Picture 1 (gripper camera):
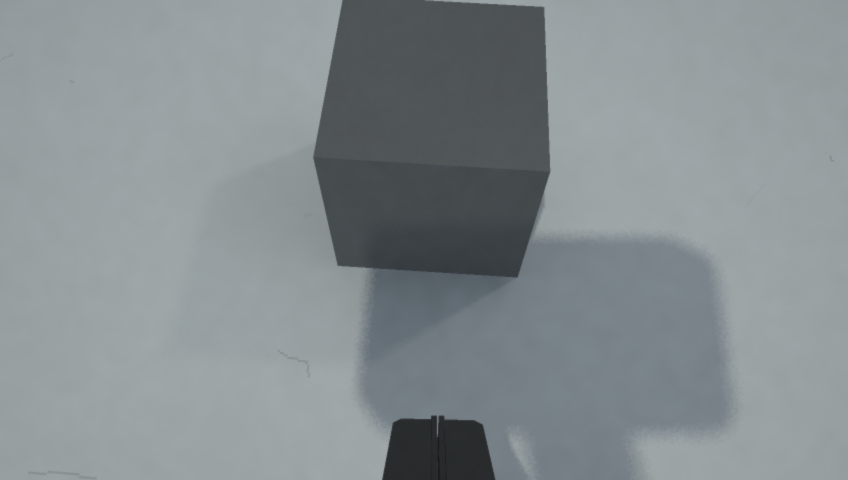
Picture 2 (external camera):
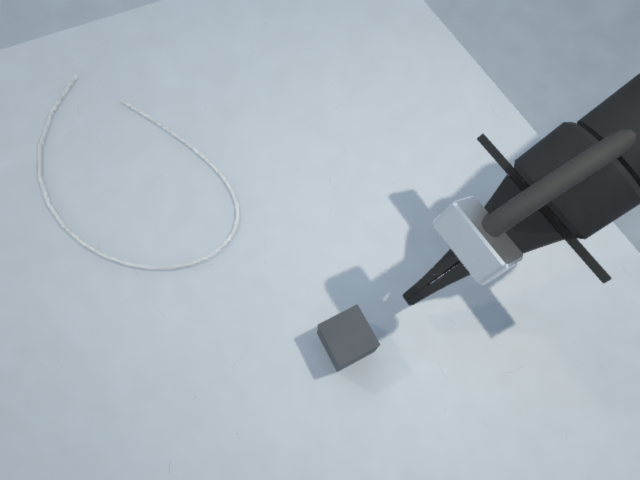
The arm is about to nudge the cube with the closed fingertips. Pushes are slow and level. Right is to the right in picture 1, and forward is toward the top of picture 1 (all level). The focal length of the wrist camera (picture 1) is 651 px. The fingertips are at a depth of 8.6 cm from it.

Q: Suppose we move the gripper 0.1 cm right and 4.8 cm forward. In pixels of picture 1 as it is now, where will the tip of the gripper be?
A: (437, 144)

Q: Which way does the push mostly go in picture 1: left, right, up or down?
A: up

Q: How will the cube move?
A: It slides along with almost no turn.
